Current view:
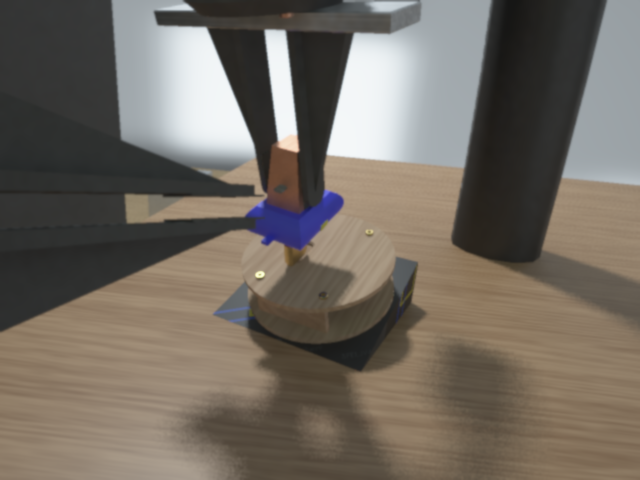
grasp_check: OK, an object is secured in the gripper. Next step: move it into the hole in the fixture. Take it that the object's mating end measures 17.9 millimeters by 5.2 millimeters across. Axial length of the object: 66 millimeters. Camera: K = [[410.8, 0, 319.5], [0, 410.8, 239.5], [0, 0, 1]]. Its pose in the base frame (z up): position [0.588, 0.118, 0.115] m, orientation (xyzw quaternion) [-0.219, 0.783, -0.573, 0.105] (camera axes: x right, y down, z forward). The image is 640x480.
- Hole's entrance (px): (301, 251)
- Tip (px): (296, 258)
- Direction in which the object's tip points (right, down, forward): [-0.02, 0.80, 0.60]
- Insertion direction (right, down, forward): [0.07, 0.81, 0.58]
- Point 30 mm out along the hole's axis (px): (295, 204)

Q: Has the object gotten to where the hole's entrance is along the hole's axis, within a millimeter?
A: Yes
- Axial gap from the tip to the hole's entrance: 0.4 mm
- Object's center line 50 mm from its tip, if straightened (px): (285, 173)
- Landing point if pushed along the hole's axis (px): (296, 258)

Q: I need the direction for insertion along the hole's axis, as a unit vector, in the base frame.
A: [0.00, -0.32, -0.95]

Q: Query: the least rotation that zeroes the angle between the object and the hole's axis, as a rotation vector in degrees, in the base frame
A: [-1, 5, -2]

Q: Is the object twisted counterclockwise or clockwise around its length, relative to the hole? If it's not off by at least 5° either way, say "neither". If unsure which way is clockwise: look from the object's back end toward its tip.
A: neither

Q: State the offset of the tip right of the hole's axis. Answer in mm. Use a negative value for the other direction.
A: -3.0

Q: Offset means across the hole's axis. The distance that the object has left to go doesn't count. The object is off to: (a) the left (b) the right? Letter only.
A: a

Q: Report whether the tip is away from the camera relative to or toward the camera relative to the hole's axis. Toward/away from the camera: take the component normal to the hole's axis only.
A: Toward

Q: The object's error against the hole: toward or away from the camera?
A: Toward

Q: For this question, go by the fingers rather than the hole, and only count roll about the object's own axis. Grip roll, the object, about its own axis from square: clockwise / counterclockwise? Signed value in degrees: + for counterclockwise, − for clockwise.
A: +4

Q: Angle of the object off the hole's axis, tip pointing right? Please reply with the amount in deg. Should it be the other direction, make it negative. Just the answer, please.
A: -5

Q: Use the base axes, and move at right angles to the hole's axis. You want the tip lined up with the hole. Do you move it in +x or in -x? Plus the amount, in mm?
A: +x, 0.8 mm
